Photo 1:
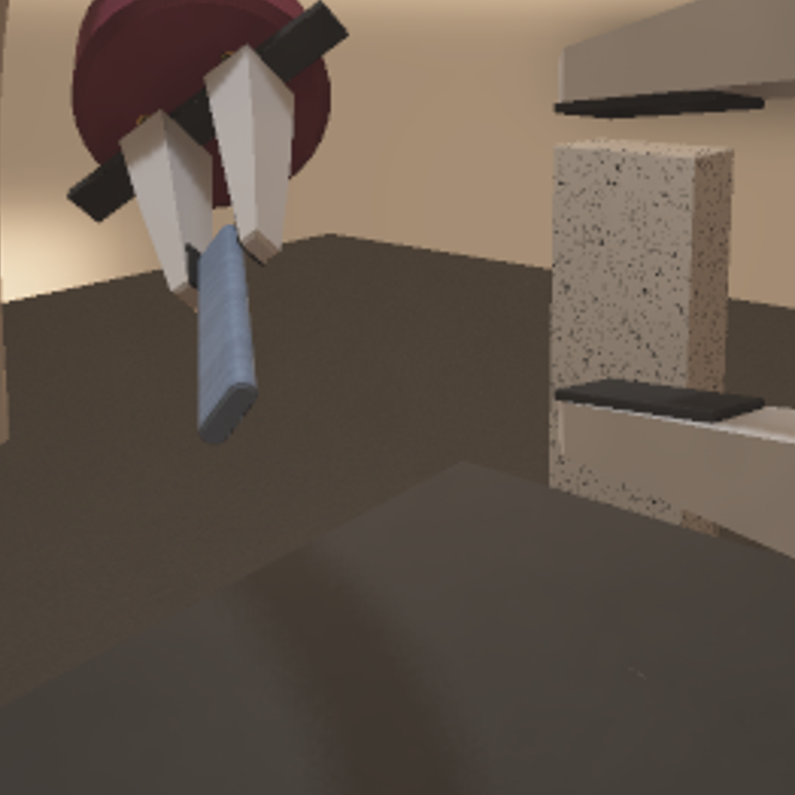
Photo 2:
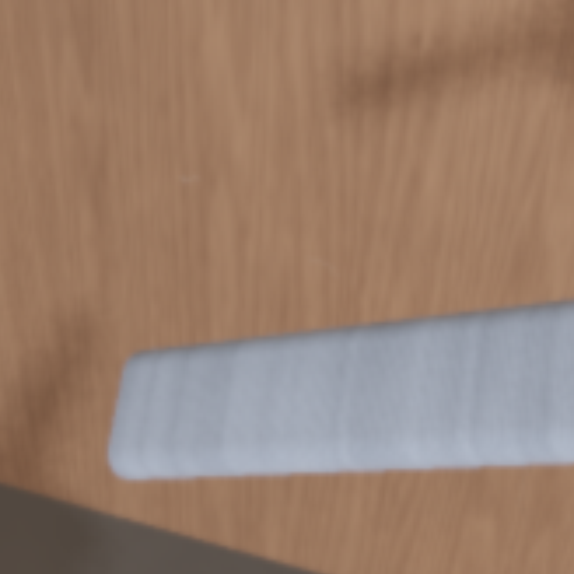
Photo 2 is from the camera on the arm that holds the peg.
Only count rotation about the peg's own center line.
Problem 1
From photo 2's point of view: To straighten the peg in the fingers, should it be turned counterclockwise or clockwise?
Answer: counterclockwise
